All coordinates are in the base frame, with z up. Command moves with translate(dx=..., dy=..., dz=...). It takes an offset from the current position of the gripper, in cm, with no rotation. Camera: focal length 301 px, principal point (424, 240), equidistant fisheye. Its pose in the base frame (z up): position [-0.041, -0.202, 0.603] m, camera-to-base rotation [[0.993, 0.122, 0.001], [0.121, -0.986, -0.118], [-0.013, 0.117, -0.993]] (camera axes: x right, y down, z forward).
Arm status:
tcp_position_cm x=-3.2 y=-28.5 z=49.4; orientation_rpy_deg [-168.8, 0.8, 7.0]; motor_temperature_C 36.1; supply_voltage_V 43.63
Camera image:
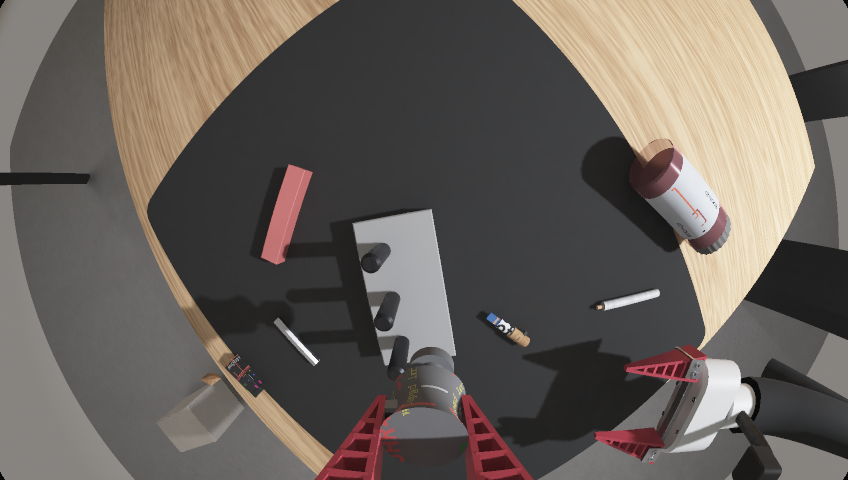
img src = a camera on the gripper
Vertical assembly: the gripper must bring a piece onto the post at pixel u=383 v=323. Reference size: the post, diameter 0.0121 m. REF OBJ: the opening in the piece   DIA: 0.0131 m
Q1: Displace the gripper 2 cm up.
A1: translate(dx=0.0, dy=0.0, dz=2.0)
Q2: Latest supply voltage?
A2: 43.63 V
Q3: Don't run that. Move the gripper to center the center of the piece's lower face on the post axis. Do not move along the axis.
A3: translate(dx=-3.0, dy=0.9, dz=0.0)
